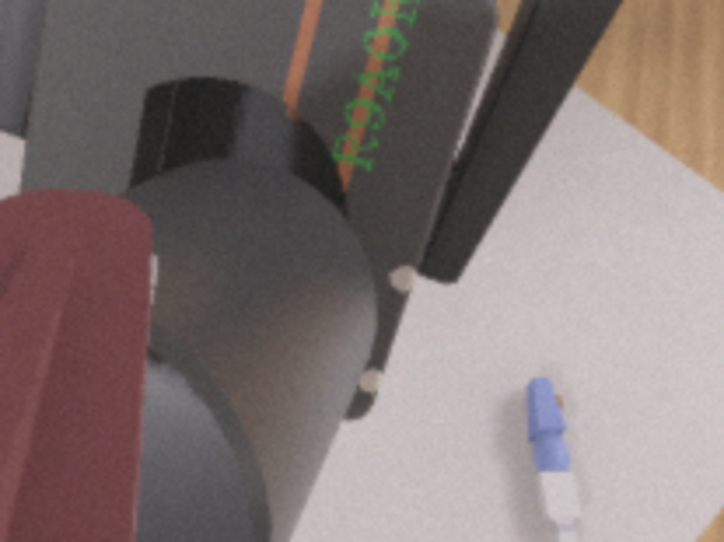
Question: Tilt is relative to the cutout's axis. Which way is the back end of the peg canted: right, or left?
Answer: It's canted left.
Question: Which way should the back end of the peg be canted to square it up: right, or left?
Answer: It should be canted right.
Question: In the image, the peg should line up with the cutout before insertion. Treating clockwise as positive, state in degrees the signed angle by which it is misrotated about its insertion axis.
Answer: -8°
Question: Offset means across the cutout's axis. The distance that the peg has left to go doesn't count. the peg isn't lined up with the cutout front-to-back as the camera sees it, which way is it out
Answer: back, away from the camera
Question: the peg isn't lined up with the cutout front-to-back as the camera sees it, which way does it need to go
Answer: forward, toward the camera
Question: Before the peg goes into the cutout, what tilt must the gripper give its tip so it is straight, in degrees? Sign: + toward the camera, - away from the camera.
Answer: +7°
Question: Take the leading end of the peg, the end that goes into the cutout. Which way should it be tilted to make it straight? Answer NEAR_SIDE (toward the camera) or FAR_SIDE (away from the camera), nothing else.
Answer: NEAR_SIDE
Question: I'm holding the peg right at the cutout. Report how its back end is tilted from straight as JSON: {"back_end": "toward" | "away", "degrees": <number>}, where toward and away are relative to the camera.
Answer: {"back_end": "toward", "degrees": 7}
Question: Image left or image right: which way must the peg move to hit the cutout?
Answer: Image left
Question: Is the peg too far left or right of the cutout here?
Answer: right
